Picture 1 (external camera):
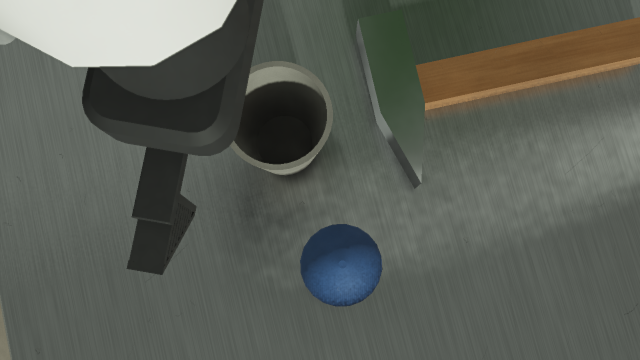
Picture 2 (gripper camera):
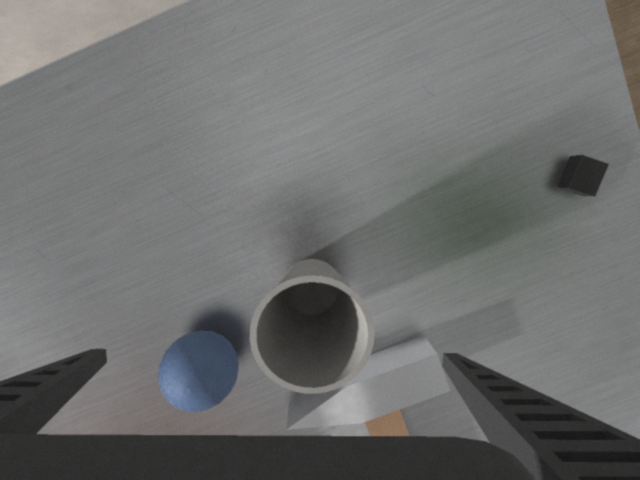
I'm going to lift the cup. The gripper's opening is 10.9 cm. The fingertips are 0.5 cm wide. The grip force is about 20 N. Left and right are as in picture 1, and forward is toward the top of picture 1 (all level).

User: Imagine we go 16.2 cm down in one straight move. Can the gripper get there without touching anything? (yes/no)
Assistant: no
